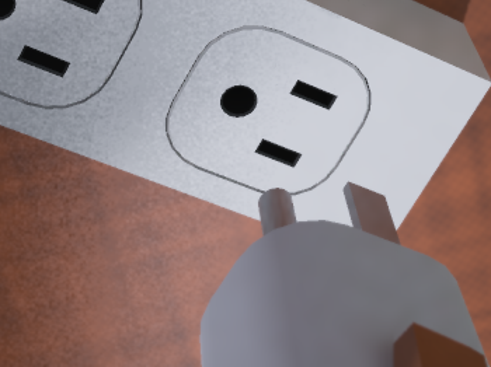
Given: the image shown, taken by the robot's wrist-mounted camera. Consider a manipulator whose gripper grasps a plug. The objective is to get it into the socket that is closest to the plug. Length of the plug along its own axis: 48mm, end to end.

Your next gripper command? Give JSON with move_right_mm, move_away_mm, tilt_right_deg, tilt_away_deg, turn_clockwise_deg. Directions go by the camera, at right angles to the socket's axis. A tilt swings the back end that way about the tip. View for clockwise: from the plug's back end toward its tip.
{"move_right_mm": -4.3, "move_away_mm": 2.6, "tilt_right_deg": -3, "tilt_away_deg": -2, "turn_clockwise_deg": -2}
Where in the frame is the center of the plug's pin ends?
(310, 213)
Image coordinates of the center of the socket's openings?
(269, 113)
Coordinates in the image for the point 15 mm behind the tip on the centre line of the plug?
(327, 292)
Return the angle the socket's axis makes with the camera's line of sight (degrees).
34
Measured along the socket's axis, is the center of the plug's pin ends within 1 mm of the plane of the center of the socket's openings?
No
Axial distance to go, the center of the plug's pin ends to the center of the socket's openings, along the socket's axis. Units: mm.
30 mm
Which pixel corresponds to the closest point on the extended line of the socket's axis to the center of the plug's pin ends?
(281, 232)
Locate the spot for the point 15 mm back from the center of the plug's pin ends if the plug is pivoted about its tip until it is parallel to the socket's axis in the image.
(321, 290)
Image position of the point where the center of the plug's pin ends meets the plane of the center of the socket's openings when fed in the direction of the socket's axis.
(293, 96)
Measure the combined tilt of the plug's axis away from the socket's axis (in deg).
4
